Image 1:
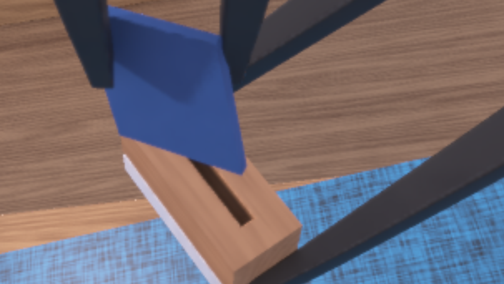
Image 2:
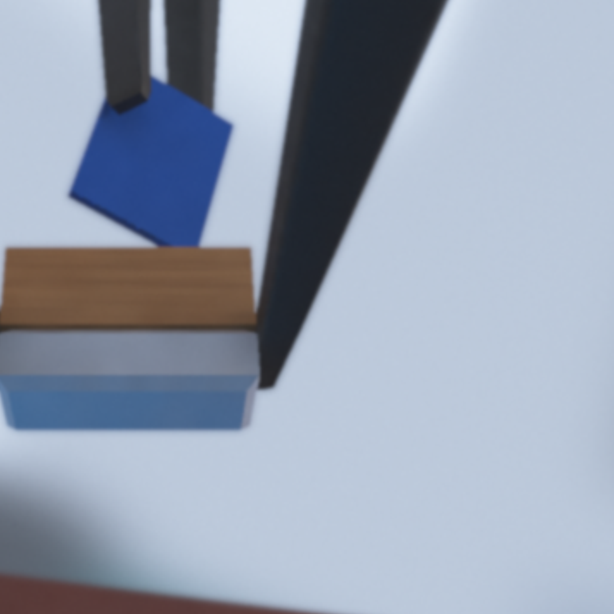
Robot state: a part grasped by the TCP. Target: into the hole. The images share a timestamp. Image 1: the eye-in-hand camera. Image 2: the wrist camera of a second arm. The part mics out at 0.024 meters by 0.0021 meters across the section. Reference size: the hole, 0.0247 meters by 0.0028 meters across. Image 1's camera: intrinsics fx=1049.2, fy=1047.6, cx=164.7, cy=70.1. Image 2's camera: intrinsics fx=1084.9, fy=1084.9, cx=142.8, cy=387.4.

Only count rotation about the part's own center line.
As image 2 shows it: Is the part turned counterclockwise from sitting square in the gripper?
yes

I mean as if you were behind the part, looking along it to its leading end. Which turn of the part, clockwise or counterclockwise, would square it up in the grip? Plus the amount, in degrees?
counterclockwise, 29°

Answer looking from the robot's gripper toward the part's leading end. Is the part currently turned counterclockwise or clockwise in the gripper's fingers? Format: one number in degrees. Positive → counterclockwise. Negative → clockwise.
-29

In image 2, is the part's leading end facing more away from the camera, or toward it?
toward

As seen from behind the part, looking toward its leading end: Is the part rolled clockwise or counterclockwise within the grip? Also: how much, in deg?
clockwise, 29°
